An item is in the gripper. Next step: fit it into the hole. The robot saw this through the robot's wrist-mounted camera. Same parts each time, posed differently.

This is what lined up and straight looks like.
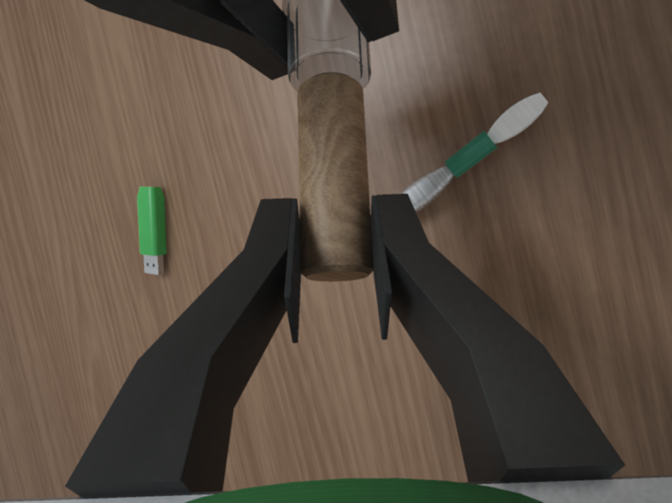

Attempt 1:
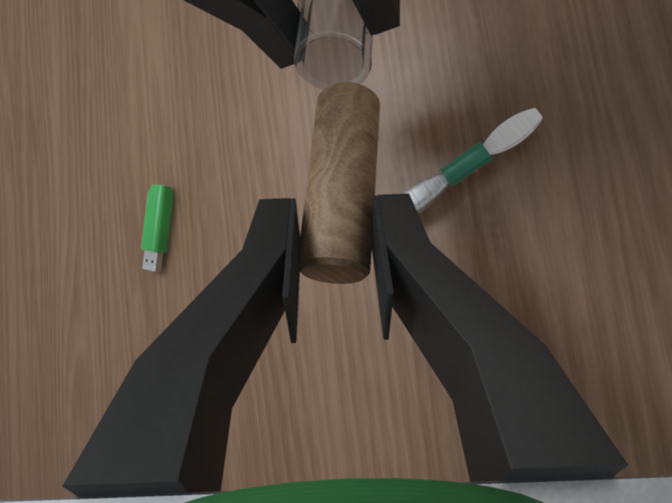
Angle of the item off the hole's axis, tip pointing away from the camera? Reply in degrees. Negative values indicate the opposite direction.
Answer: -1
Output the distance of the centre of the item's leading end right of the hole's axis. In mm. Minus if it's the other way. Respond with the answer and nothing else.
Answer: 6.0
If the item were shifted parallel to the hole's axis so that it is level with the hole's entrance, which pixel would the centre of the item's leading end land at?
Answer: (351, 66)
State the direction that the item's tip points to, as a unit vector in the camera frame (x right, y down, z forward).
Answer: [0.08, -0.93, 0.35]

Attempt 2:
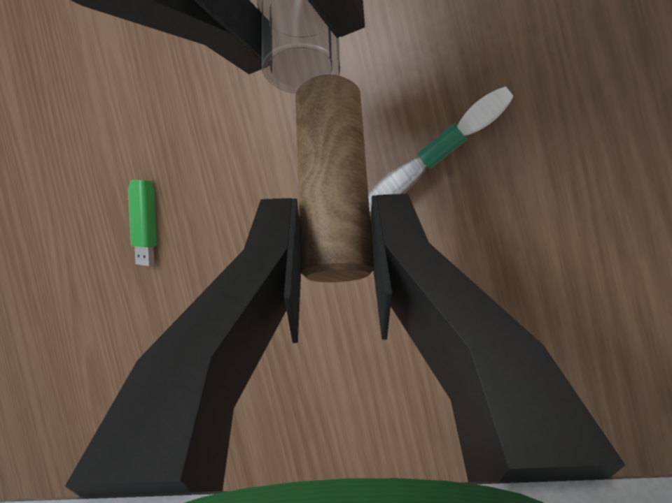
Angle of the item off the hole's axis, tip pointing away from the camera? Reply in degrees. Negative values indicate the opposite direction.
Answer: 2
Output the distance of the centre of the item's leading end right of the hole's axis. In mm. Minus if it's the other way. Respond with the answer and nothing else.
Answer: 7.8
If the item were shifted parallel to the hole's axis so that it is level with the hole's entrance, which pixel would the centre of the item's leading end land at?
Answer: (326, 60)
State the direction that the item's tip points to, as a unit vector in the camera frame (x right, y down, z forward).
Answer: [-0.05, -0.97, 0.25]

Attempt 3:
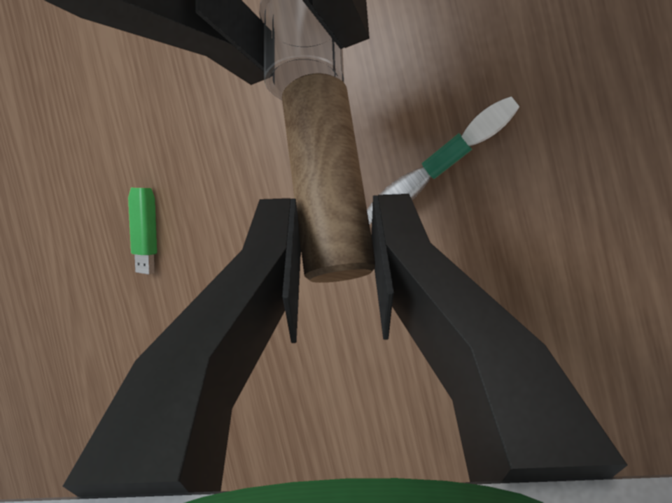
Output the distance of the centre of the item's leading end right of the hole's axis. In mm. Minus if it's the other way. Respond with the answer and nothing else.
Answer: 2.8
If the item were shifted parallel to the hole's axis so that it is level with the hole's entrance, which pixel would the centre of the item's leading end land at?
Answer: (313, 72)
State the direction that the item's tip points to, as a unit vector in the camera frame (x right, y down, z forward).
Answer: [-0.14, -0.97, 0.22]

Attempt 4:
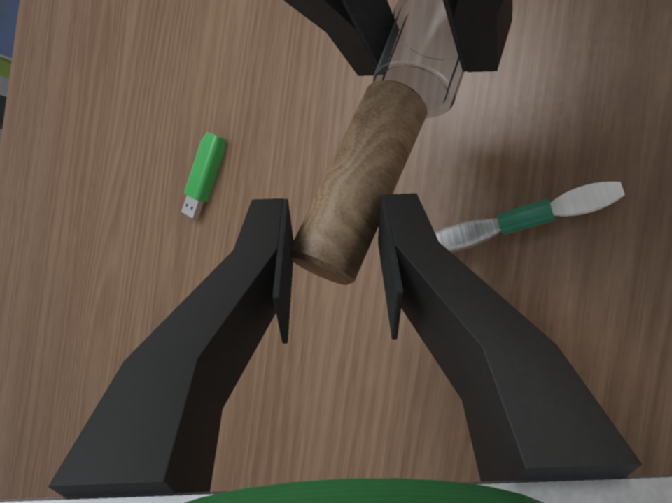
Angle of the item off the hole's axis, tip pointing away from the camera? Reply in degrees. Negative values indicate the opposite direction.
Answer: 0
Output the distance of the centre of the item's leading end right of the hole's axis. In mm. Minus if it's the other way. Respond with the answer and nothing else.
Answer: -3.3
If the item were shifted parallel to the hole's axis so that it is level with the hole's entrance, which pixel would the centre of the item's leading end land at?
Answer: (400, 91)
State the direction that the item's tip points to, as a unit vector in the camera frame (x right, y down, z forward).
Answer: [0.40, -0.89, 0.21]

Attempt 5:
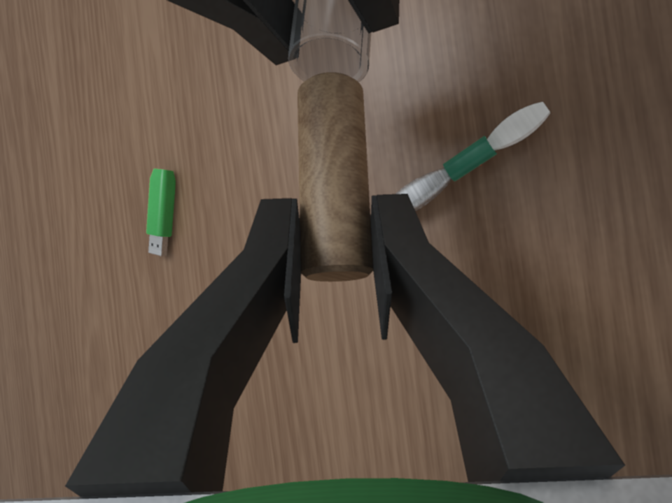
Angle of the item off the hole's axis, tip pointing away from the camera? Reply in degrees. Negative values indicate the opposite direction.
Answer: -2
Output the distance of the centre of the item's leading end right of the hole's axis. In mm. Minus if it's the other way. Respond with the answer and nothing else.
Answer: 1.2
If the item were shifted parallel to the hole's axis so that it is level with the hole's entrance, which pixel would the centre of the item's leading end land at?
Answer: (332, 62)
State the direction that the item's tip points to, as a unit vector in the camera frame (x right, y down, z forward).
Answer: [-0.04, -0.97, 0.22]

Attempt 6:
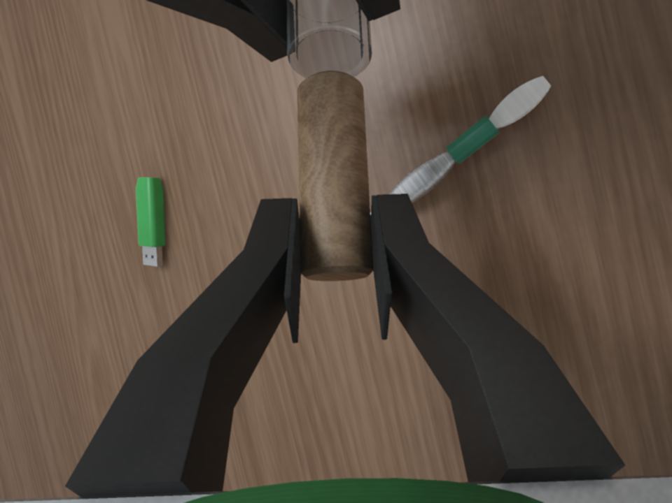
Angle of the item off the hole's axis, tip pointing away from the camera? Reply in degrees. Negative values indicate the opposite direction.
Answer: -1
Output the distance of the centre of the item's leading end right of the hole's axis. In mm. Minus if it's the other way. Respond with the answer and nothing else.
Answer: -0.3
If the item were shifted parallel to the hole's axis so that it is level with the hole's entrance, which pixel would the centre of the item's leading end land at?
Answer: (329, 62)
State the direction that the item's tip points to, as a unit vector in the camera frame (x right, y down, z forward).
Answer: [-0.04, -0.98, 0.20]

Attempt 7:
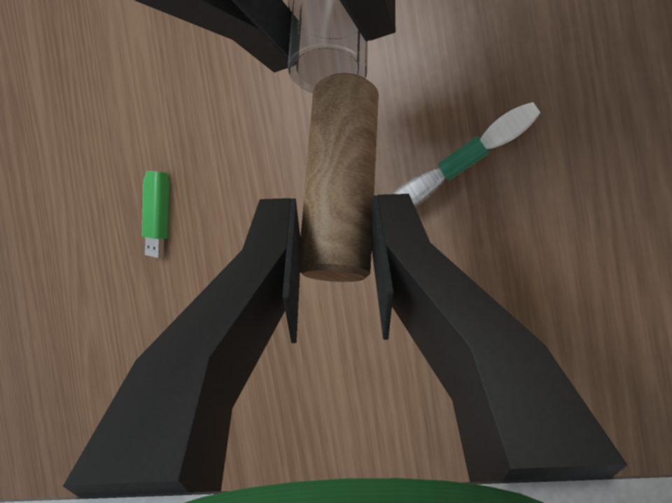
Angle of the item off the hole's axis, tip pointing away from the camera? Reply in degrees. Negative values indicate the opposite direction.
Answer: 0
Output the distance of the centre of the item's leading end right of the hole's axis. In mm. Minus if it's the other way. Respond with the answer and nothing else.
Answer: 5.8
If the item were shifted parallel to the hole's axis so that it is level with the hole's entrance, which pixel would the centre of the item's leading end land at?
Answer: (347, 64)
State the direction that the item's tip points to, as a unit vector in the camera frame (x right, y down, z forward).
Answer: [0.06, -0.97, 0.23]
